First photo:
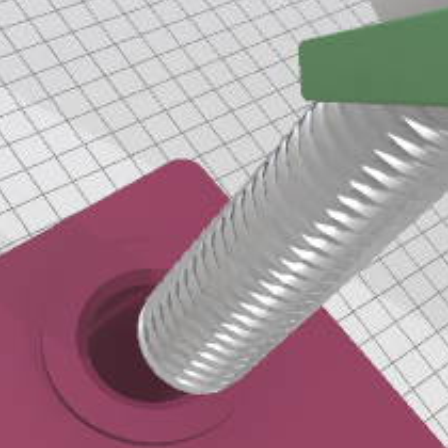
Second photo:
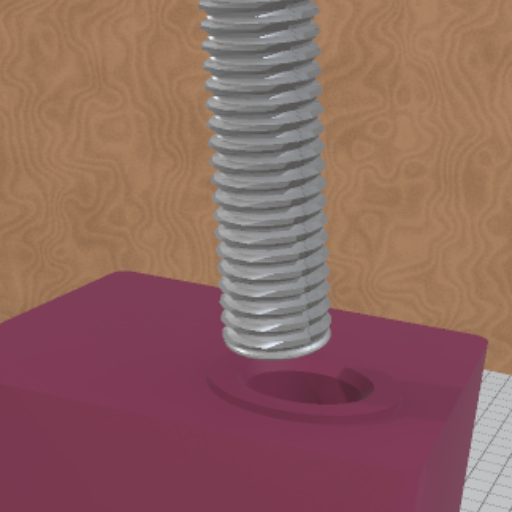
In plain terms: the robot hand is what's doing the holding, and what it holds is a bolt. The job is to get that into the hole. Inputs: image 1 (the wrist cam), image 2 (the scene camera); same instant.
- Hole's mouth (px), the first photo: (155, 336)
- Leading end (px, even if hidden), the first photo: (193, 338)
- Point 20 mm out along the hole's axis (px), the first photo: (178, 282)
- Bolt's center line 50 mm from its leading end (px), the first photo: (348, 179)
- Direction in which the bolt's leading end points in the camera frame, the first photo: [-0.52, 0.53, 0.67]
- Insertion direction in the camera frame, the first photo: [-0.34, 0.54, 0.77]
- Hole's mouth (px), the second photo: (305, 379)
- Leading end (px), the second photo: (277, 339)
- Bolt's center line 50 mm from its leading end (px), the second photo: (261, 60)
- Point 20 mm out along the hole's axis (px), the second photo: (318, 274)
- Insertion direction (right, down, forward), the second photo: [-0.11, 0.95, 0.29]
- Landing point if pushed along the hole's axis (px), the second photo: (273, 376)
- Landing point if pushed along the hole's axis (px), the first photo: (184, 356)

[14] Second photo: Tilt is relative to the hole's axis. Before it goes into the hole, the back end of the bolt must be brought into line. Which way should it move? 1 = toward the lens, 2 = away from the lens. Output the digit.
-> 2

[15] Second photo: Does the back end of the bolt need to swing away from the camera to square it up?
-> Yes

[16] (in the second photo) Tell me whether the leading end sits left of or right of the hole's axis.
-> Left

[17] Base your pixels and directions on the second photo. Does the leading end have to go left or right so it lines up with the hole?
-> Right

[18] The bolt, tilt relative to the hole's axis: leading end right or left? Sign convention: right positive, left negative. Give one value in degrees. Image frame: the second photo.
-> +9

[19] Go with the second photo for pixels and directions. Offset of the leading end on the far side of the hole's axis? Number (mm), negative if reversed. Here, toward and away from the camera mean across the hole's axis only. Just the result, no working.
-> -0.3

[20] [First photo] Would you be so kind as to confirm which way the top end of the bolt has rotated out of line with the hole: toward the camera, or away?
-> Away

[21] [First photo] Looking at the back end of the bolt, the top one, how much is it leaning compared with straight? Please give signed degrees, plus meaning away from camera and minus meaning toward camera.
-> +5°
